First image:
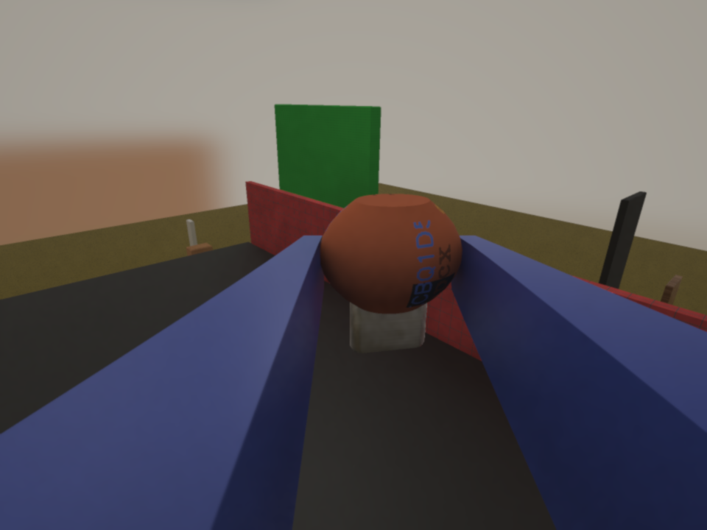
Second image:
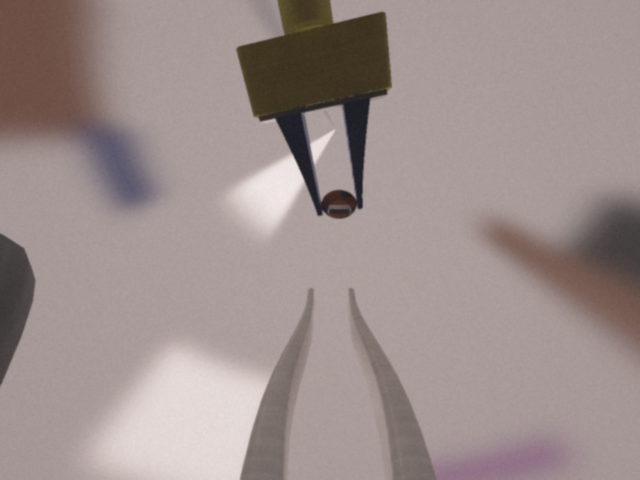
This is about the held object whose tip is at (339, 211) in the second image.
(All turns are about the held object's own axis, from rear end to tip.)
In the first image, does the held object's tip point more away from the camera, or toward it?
Away
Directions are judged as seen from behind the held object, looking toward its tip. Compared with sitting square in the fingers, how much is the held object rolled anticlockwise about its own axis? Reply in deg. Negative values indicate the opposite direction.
10
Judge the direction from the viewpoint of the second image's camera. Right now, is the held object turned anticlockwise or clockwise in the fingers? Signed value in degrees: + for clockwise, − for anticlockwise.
10
